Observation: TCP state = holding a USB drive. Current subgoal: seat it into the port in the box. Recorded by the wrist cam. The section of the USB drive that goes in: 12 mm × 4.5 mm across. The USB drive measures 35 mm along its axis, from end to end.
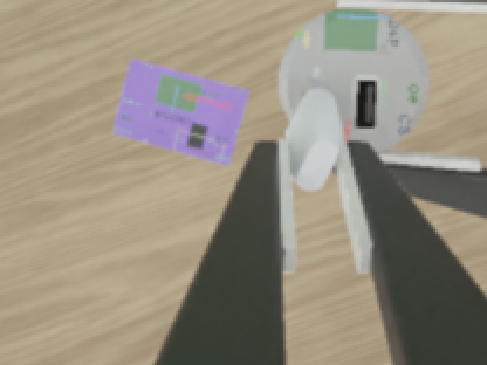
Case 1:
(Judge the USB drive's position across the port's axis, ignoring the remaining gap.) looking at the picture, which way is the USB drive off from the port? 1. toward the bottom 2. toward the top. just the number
2
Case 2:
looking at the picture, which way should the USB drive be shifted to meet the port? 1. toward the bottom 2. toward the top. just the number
1
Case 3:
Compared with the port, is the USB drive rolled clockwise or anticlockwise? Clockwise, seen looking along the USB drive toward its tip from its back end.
clockwise
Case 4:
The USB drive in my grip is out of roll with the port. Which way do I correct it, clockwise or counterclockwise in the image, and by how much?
Counterclockwise, by 22°.
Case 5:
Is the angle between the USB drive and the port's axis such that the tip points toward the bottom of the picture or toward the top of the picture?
up
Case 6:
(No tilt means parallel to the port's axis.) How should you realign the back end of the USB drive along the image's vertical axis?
Tilt it up
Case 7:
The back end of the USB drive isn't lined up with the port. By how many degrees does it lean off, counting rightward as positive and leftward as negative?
+8°
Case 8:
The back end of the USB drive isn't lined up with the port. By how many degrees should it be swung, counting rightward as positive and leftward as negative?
-8°
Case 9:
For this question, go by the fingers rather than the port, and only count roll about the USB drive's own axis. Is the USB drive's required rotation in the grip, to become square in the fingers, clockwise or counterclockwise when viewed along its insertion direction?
Counterclockwise
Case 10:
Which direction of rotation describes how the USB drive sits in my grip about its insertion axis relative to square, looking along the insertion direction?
Clockwise
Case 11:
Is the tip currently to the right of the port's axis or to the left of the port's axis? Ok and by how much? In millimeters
left, 14.8 mm
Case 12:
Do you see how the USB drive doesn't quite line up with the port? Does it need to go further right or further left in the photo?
It needs to go further right.
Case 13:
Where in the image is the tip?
(307, 99)
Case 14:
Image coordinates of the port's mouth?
(366, 104)
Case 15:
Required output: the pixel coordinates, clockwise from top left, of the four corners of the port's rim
(357, 78), (377, 79), (375, 129), (354, 127)
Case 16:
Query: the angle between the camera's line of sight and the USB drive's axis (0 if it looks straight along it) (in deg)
23°
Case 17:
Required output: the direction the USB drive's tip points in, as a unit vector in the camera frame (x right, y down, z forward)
[-0.02, -0.35, 0.94]
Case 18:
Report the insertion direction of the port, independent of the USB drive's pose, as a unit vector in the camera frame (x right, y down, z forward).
[0.12, -0.12, 0.99]
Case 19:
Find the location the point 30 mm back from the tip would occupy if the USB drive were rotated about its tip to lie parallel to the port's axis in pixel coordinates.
(296, 122)
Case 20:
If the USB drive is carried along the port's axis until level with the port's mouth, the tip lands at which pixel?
(307, 97)
